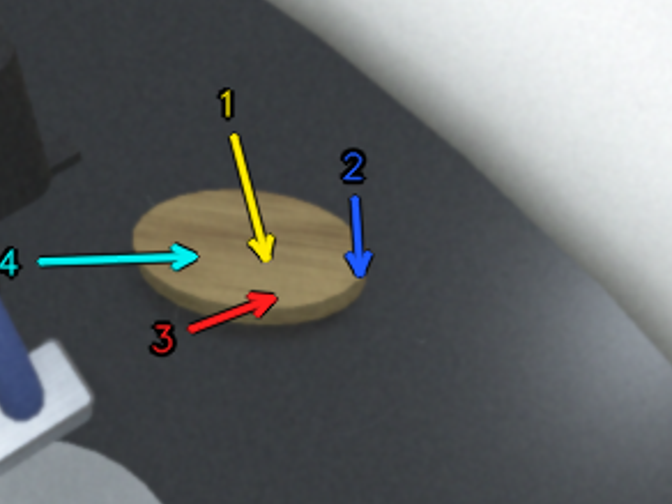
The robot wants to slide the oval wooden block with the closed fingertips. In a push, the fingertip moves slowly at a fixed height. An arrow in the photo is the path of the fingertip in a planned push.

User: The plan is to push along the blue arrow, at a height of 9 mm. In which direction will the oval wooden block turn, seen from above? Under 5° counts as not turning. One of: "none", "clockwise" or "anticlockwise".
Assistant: clockwise
